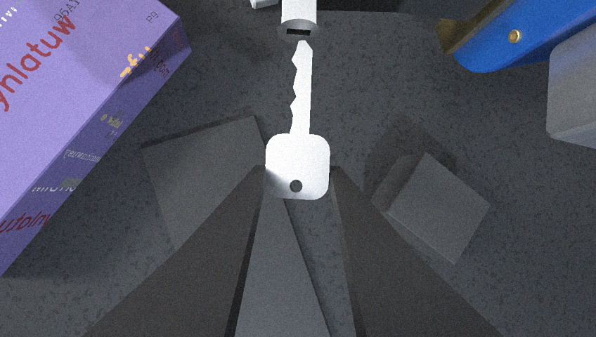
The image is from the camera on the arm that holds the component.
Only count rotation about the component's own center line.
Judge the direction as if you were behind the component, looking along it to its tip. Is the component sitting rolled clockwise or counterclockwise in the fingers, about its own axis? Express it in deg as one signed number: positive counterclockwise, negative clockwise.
10
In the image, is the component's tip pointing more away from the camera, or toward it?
away
